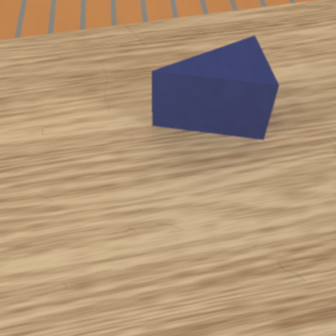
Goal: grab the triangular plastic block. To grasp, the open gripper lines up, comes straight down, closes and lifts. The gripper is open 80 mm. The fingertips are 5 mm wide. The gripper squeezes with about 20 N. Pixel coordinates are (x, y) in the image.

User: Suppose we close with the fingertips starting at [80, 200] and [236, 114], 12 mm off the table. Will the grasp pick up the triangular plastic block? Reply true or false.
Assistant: false
